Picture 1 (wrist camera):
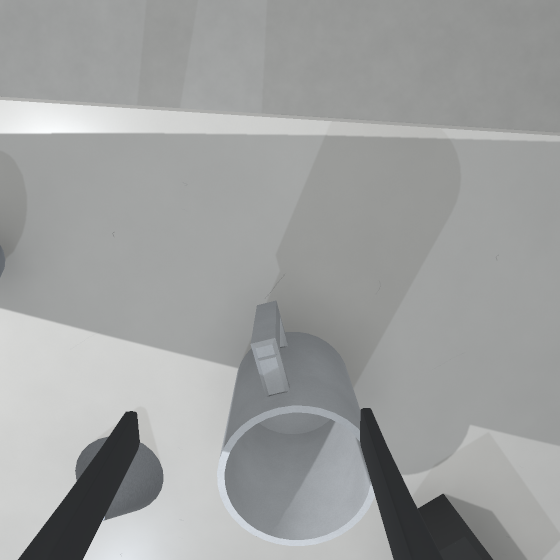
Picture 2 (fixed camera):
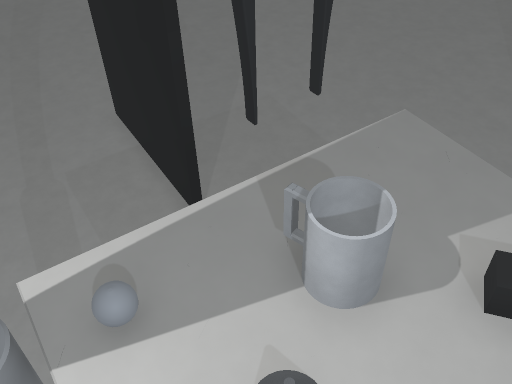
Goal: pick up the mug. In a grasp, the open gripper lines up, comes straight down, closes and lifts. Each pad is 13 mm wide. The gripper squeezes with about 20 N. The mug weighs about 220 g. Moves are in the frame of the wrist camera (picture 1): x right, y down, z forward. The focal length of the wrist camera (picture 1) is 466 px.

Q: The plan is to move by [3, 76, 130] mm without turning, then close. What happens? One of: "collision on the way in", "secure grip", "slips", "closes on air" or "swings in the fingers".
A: collision on the way in
